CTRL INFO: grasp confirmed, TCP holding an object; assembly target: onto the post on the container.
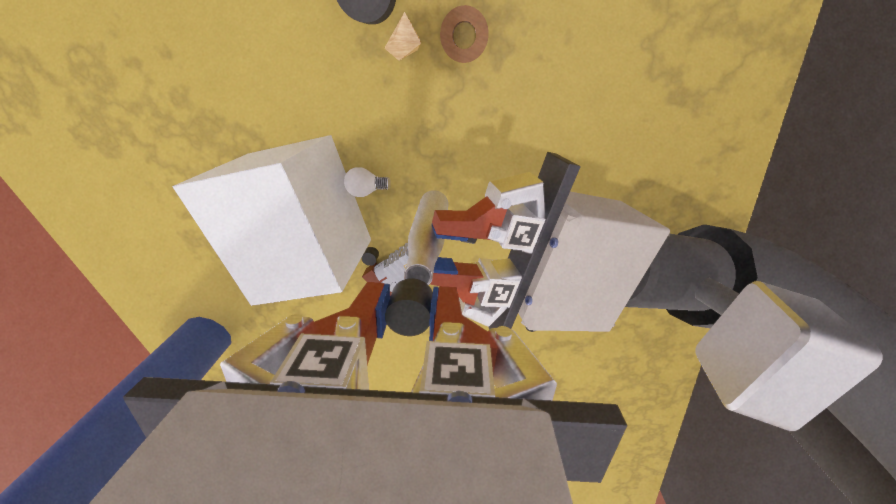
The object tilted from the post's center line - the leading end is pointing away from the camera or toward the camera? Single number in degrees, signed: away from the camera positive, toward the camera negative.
0
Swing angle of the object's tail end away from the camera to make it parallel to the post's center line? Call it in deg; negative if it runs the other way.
0
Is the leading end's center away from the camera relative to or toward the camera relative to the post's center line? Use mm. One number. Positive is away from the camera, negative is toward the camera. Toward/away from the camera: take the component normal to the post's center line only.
+2.5
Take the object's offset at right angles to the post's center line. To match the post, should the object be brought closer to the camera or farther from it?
Closer
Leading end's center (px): (412, 295)
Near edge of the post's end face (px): (420, 264)
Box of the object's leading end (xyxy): [392, 278, 433, 312]
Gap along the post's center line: 9.5 mm
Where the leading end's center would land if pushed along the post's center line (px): (416, 281)
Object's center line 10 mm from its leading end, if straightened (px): (409, 312)
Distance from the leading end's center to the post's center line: 2.5 mm
